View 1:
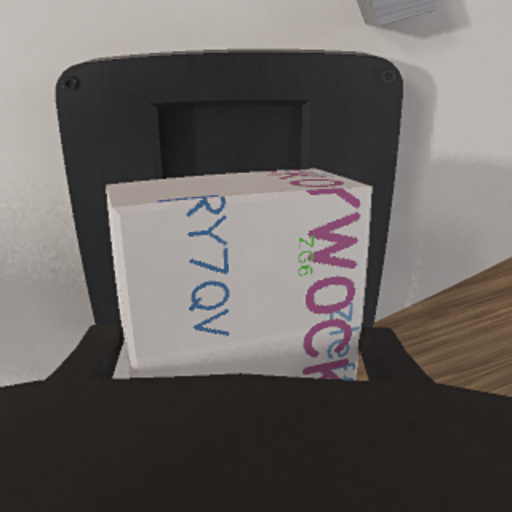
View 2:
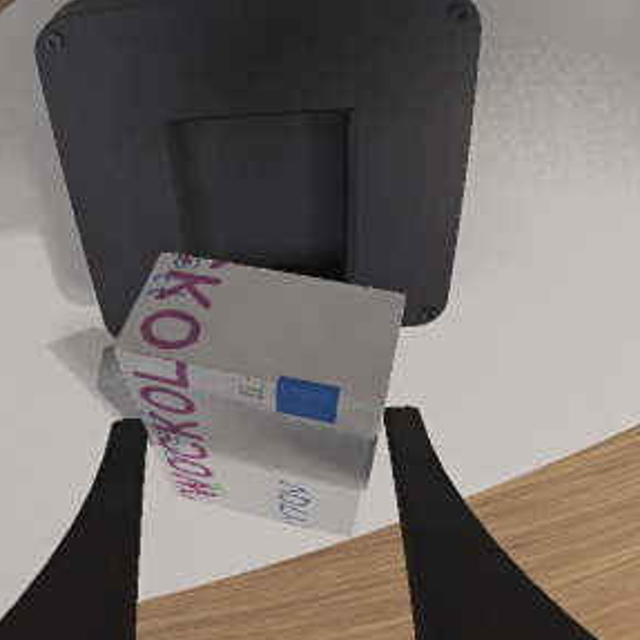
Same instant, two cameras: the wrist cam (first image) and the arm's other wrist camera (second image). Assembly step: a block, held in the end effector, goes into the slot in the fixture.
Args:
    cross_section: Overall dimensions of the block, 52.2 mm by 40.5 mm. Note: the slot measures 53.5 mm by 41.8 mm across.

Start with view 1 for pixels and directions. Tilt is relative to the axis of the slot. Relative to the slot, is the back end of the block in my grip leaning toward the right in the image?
Yes

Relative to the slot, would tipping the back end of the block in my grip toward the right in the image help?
No

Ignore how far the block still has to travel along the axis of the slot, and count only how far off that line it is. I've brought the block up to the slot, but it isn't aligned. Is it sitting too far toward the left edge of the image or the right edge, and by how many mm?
The left edge, 1.0 mm

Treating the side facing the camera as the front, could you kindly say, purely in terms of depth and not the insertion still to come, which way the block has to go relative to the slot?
Toward the front

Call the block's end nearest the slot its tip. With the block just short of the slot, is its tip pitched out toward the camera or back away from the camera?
Back away from the camera

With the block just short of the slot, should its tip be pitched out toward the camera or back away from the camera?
Out toward the camera
